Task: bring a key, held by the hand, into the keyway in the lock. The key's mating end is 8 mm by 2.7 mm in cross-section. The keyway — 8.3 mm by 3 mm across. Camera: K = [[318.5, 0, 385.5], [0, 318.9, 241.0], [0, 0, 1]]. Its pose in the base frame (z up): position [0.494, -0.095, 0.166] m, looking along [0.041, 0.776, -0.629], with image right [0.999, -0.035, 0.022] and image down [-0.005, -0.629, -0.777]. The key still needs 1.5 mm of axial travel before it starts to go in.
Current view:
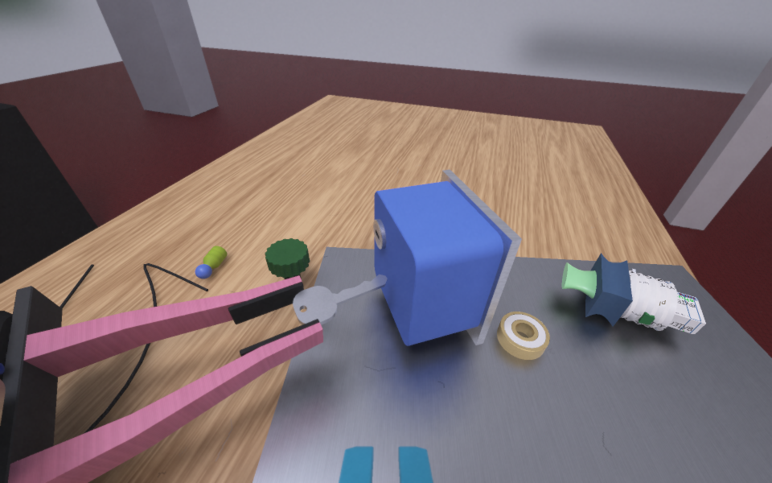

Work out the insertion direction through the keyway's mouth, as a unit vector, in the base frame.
[0.96, 0.27, 0.00]
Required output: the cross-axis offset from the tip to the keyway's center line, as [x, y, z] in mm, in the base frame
[-6.5, 22.9, 15.7]
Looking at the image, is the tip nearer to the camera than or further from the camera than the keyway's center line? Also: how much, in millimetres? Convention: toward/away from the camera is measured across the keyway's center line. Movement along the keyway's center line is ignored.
Can't tell exactly from this view: somewhere between 9.0 mm nearer and 3.0 mm further. A closer look or another angle would help.
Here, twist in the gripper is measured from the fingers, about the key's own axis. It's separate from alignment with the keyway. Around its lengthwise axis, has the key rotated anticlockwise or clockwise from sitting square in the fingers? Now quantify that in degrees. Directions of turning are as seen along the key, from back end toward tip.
Unclear from this view: probably between 12° clockwise and 24° anticlockwise. A closer look or another angle would help.
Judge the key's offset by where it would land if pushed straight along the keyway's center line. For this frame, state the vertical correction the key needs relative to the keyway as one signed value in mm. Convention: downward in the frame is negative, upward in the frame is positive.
+27.7 mm
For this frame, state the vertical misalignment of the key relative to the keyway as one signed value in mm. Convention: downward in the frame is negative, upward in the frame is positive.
-27.7 mm
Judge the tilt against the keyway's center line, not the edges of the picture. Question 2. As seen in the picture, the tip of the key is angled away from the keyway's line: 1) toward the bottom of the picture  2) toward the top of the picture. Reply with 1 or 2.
2
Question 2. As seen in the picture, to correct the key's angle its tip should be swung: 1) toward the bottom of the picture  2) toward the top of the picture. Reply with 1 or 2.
1
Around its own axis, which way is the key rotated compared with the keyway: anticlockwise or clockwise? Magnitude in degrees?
Hard to tell from this view: somewhere between 38° clockwise and 2° clockwise. I'd look again from closer, or from another side.
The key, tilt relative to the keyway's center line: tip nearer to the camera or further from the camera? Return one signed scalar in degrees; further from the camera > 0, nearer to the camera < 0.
+9
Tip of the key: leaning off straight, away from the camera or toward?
Away
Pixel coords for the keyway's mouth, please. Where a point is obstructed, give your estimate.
(377, 234)
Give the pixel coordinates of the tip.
(386, 278)
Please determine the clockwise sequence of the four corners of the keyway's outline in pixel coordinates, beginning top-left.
(375, 228), (379, 236), (379, 240), (375, 232)
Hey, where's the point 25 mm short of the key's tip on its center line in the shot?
(348, 293)
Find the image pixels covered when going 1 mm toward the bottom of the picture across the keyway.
1.6
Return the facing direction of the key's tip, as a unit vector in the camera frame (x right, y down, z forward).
[0.87, -0.29, 0.40]
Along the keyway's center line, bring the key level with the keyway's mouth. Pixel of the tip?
(388, 278)
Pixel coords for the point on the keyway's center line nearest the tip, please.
(375, 234)
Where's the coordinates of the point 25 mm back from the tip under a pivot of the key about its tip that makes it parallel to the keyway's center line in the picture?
(345, 287)
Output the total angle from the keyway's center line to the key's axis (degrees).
12
